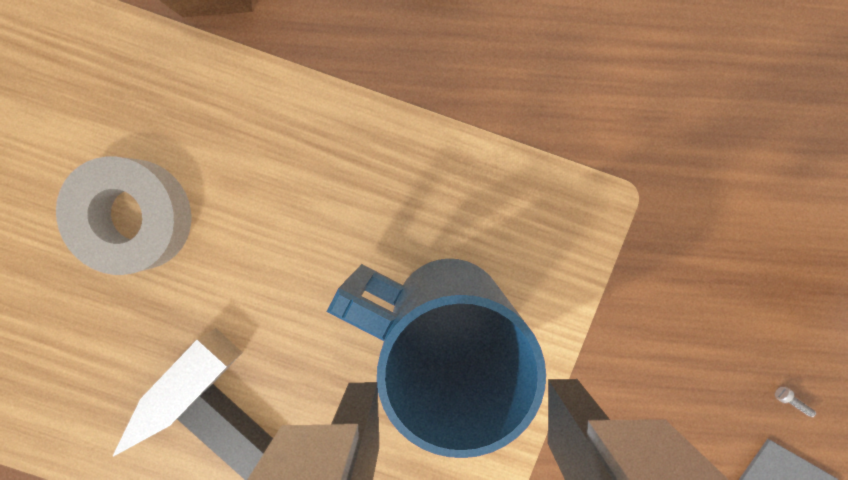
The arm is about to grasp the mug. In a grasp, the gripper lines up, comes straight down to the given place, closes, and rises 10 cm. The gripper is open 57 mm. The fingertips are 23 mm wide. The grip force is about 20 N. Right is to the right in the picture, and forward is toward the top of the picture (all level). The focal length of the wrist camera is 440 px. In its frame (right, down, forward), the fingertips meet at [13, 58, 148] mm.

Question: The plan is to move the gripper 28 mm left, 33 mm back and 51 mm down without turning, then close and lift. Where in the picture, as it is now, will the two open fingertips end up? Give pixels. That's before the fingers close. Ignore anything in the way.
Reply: [332, 426] and [455, 424]

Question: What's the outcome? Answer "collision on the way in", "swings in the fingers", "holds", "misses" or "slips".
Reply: collision on the way in

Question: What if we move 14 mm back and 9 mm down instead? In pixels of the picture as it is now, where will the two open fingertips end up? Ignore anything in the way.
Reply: [381, 440] and [540, 438]

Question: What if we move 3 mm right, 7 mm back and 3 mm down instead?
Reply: [389, 427] and [554, 425]

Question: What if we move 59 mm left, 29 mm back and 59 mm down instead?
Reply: [271, 410] and [390, 408]

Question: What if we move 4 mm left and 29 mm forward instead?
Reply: [365, 331] and [538, 328]
